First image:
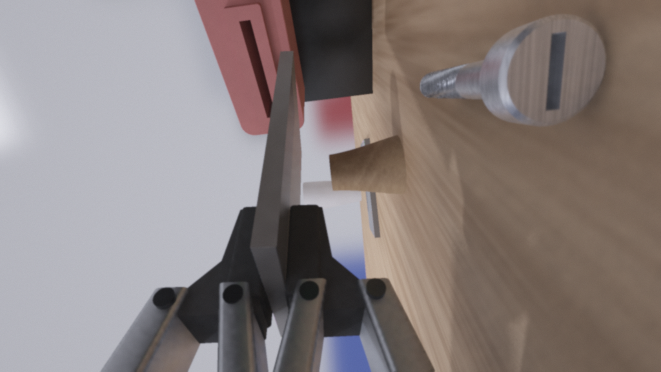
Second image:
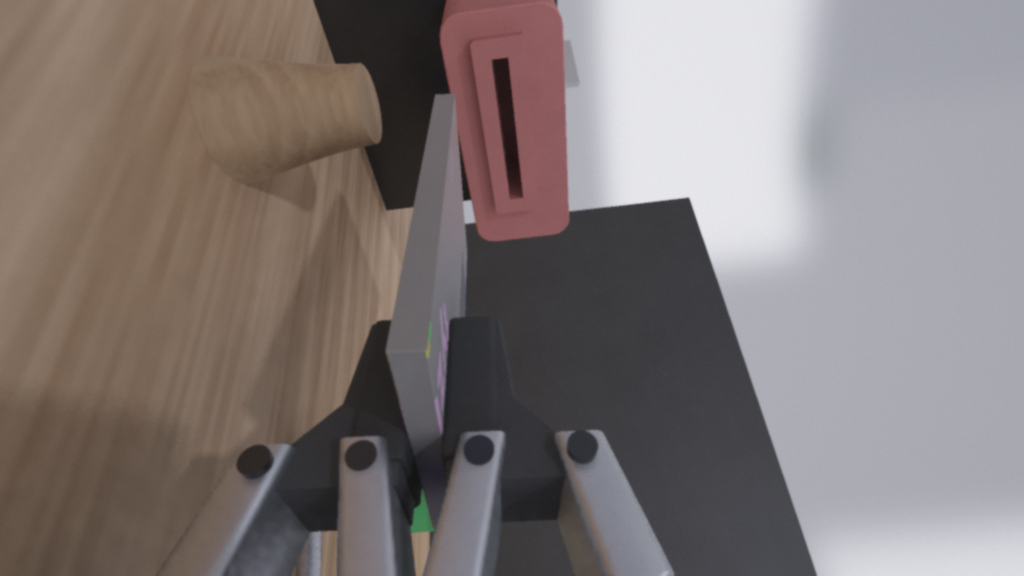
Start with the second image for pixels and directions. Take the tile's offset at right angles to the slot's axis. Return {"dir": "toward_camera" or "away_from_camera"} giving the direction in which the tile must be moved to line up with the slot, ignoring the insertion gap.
{"dir": "away_from_camera"}

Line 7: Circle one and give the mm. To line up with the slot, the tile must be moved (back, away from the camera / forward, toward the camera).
Back, away from the camera, 1 mm

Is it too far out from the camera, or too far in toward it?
Too far in toward the camera, 1 mm.

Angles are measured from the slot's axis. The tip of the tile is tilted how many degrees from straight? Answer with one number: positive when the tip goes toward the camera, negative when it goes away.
-2°

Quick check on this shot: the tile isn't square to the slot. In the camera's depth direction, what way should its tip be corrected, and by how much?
Toward the camera, 2°

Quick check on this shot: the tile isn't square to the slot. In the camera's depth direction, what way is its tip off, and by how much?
Away from the camera, 2°

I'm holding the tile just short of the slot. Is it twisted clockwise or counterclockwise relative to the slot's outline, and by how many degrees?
Clockwise, 6 degrees.

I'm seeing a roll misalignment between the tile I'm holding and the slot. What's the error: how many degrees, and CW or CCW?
6° CW

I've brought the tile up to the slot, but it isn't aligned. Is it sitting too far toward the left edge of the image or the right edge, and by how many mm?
The left edge, 19 mm

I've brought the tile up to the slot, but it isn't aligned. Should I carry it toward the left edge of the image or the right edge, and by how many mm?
The right edge, 19 mm

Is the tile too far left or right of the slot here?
left
